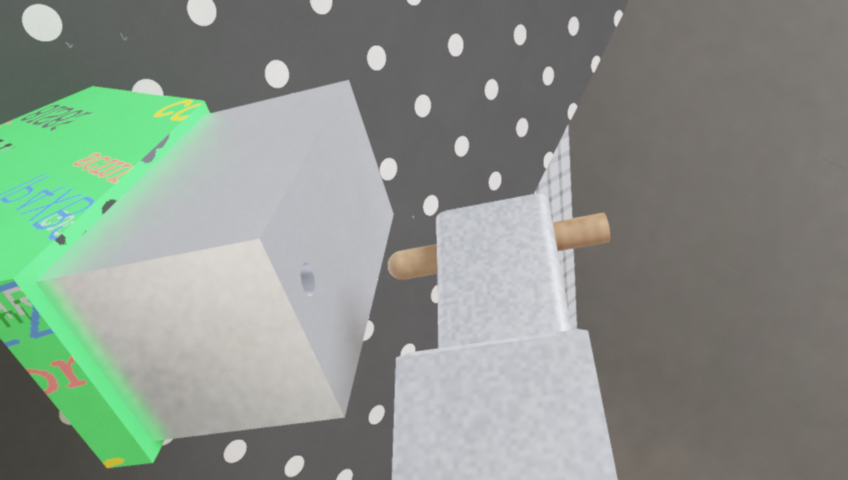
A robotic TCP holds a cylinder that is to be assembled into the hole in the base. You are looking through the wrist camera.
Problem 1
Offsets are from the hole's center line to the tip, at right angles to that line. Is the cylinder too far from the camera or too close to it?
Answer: Too far from the camera, by 7.3 mm.
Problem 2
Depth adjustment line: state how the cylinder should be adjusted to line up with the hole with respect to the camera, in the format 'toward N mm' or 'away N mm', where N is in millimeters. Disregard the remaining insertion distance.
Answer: toward 7.3 mm
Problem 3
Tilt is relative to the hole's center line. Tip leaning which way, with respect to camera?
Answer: Toward the camera.
